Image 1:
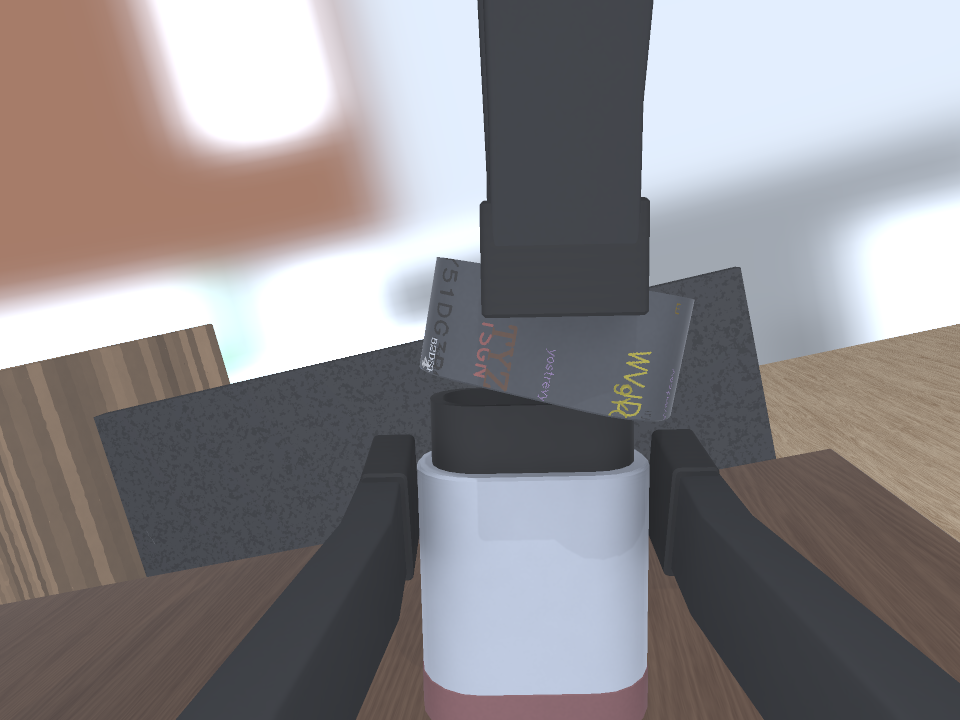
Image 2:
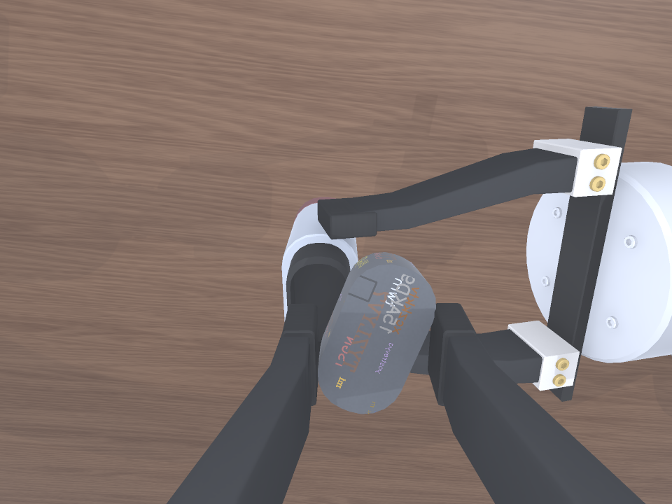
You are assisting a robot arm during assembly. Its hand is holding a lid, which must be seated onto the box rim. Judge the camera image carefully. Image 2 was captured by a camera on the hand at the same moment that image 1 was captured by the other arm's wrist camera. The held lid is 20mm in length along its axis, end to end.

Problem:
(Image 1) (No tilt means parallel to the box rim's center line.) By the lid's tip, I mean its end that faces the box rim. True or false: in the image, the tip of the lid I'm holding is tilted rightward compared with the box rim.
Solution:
False
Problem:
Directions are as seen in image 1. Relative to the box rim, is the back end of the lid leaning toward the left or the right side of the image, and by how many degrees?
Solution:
Toward the right side, 11 degrees
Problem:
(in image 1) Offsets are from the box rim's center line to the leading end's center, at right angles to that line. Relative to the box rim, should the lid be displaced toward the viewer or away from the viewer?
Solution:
Away from the viewer
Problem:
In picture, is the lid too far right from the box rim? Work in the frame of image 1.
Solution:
Yes
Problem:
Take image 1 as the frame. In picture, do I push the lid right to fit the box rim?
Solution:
No
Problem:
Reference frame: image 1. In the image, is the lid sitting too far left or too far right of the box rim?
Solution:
Right
